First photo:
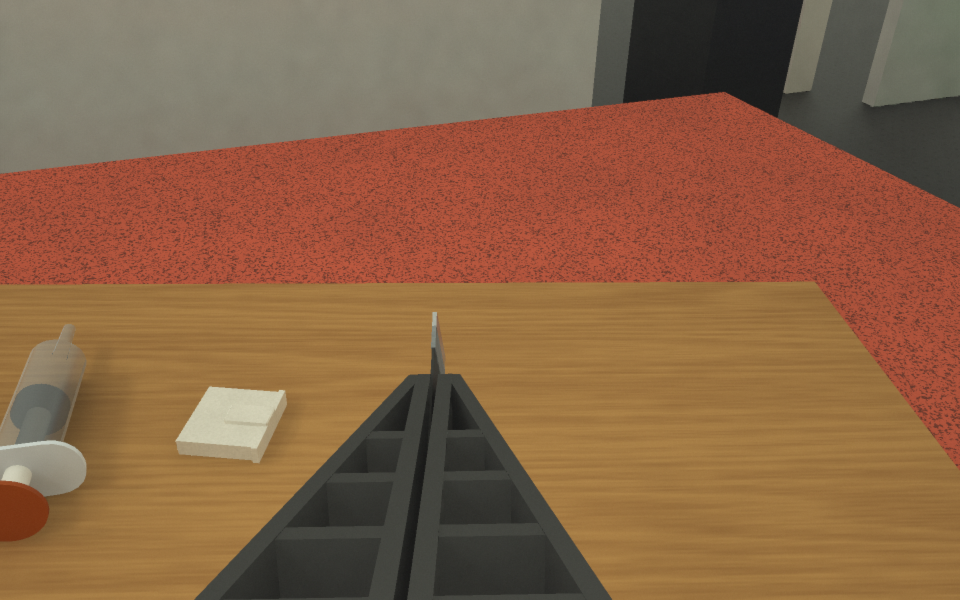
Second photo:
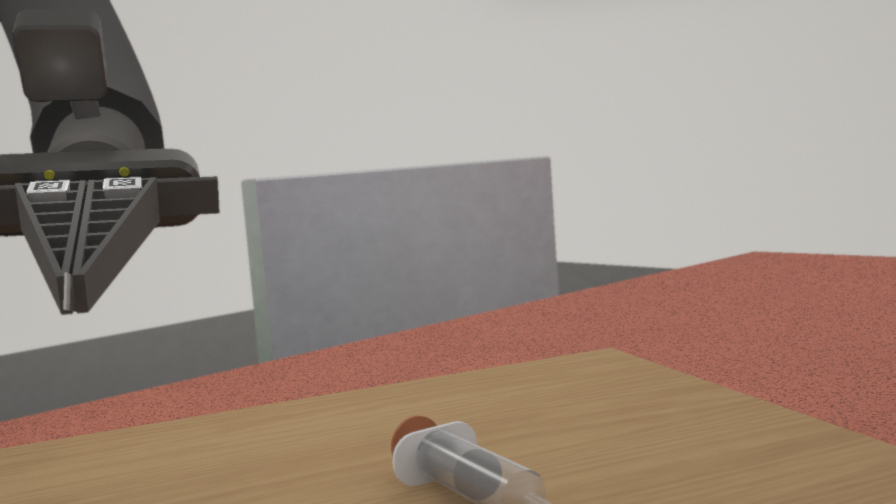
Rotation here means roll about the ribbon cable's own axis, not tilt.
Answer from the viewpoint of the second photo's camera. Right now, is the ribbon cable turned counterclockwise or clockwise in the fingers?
clockwise

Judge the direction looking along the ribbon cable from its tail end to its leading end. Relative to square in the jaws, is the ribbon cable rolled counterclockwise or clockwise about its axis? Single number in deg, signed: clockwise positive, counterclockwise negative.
-5
